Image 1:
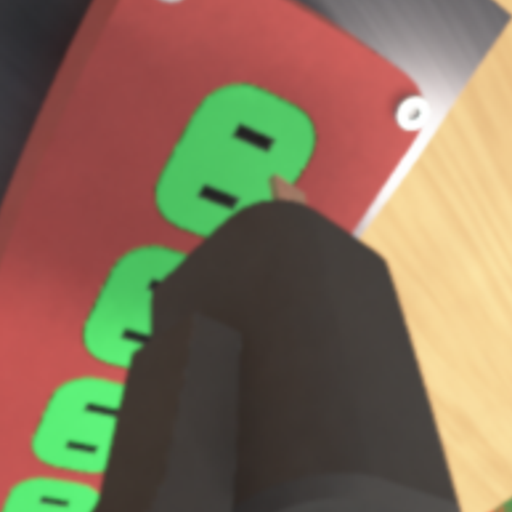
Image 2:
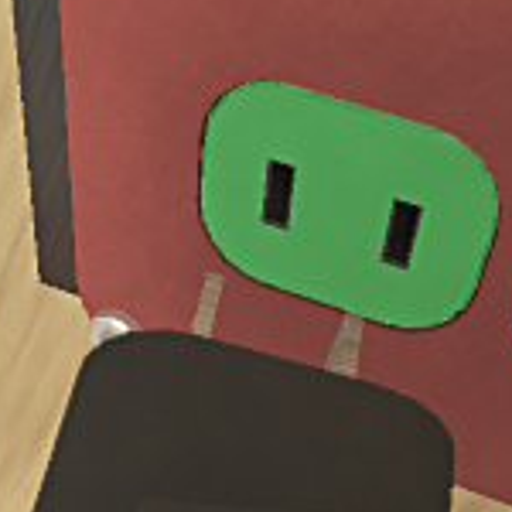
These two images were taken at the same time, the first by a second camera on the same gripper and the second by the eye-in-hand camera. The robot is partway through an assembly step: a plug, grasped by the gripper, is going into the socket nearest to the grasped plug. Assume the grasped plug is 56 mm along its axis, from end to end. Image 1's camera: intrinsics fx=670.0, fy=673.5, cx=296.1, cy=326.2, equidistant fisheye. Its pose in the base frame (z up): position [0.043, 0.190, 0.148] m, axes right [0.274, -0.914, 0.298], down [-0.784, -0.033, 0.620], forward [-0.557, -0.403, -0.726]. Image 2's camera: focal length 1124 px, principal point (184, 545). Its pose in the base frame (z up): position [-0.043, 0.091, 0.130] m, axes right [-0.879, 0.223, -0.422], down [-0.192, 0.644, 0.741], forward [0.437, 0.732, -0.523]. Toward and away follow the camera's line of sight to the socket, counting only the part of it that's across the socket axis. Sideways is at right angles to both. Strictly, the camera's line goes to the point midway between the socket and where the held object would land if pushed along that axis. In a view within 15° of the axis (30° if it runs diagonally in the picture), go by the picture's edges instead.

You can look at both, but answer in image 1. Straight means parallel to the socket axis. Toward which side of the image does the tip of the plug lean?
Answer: Right
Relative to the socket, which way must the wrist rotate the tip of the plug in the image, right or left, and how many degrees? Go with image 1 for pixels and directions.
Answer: Left, 12 degrees
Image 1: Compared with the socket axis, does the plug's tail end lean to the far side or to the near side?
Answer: Far side
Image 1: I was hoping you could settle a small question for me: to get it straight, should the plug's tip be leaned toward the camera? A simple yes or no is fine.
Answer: No
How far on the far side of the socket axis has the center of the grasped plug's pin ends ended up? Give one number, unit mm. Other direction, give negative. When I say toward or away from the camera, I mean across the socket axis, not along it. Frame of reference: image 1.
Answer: 0.0
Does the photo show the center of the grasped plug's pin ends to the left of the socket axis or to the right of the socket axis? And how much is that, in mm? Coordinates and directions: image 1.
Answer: 0.1 mm right
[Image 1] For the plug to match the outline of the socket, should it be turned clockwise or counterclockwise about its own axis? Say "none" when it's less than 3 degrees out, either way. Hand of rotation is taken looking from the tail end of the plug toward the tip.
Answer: Counterclockwise
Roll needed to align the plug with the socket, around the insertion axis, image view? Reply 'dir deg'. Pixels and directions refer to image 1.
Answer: ccw 9
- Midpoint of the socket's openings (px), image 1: (236, 168)
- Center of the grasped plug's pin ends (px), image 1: (258, 209)
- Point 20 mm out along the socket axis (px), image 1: (265, 224)
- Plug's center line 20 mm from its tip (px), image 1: (272, 305)
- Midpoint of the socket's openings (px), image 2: (338, 215)
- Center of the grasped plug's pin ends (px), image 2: (278, 314)
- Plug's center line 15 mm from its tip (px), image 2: (251, 445)
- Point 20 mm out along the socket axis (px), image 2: (258, 349)
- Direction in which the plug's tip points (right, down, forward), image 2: [0.19, -0.82, 0.53]
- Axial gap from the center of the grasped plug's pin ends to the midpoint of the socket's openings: 15.3 mm
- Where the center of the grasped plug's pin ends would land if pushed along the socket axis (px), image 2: (338, 214)
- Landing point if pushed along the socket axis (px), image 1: (236, 167)
